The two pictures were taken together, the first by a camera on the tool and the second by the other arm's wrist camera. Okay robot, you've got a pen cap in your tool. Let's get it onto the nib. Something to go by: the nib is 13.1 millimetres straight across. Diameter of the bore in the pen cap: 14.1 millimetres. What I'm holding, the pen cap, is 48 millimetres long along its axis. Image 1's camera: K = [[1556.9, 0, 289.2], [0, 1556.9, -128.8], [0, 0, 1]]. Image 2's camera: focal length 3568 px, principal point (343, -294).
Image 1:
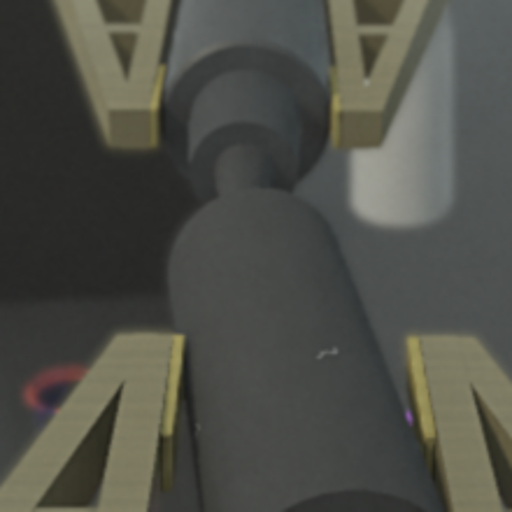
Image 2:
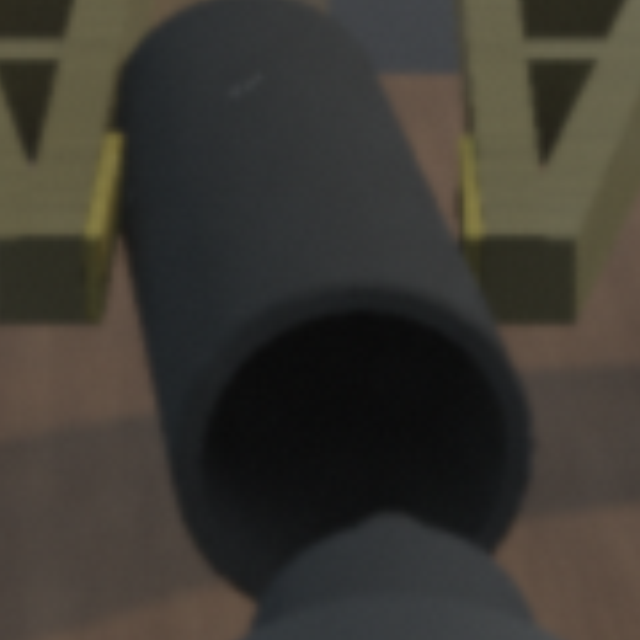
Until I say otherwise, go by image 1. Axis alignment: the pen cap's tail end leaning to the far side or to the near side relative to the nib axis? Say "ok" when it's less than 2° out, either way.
ok

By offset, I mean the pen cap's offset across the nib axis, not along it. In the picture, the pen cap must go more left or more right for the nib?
More left

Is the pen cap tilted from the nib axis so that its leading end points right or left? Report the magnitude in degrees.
Left, 7°

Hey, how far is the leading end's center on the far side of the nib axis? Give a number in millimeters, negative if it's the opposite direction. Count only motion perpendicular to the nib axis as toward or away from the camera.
0.4
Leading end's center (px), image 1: (255, 268)
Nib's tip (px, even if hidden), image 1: (242, 211)
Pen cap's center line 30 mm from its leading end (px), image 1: (302, 447)
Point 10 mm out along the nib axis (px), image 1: (240, 255)
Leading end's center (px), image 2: (355, 456)
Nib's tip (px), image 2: (390, 557)
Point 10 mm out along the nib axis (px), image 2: (387, 462)
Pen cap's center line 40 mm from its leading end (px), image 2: (260, 174)
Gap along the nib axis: 11.7 mm
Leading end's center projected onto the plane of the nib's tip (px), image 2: (355, 567)
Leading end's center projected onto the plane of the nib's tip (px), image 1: (256, 215)
